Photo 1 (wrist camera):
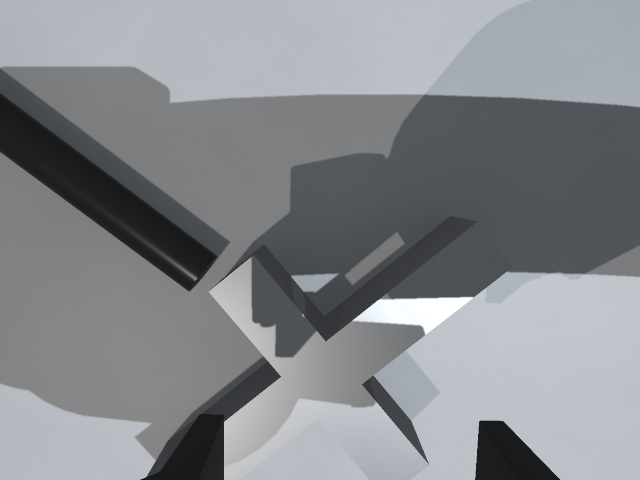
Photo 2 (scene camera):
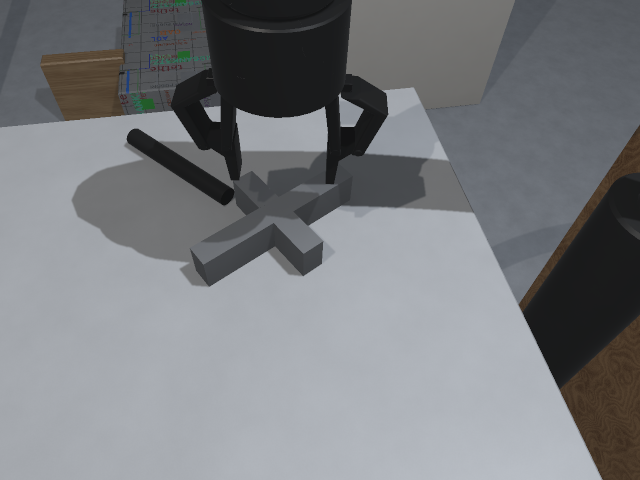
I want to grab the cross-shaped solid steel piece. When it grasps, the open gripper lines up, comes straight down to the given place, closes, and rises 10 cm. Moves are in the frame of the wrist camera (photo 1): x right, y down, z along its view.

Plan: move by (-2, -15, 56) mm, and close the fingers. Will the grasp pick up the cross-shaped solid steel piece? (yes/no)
no

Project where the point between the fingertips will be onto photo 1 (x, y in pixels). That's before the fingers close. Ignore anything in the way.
(335, 341)
